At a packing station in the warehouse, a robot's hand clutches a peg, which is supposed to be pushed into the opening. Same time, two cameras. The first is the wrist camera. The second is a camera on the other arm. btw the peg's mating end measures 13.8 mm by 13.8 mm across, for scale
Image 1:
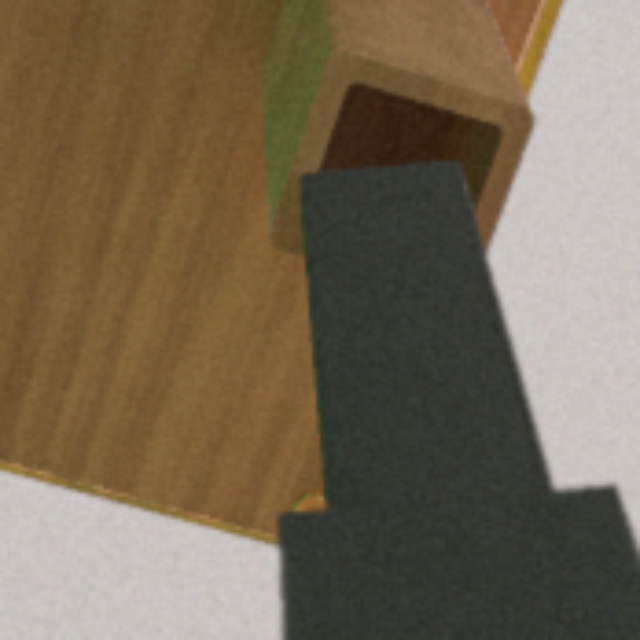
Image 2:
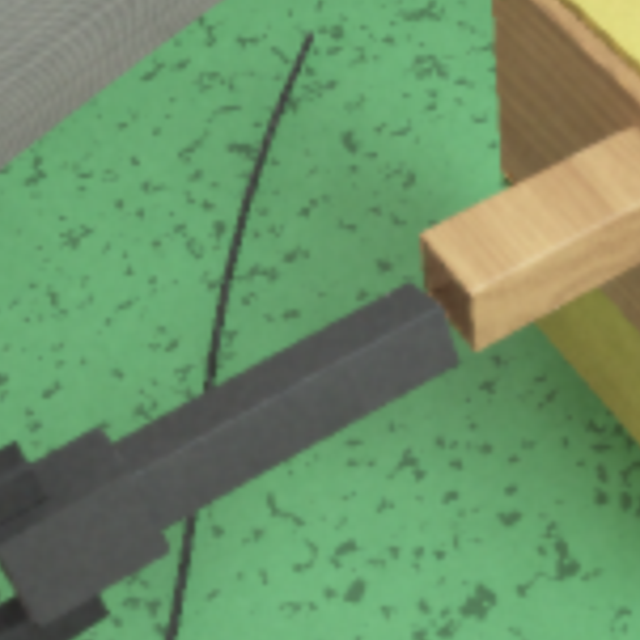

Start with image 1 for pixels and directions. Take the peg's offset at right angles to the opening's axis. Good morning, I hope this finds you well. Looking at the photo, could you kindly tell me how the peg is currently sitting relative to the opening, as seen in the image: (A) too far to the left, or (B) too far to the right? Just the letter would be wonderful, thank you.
A
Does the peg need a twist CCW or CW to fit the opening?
It needs a 22.4° twist CW.
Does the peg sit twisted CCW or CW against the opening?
It sits twisted 22.4° CCW.
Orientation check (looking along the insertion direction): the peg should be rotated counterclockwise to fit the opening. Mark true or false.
False
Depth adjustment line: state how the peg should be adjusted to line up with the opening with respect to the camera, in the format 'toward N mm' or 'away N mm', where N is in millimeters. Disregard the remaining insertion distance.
toward 3.4 mm
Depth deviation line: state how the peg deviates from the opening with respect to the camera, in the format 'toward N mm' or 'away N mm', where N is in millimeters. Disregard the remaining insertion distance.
away 3.4 mm
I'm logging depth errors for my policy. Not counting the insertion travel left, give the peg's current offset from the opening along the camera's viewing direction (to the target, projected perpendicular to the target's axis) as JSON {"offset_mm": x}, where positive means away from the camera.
{"offset_mm": 3.4}
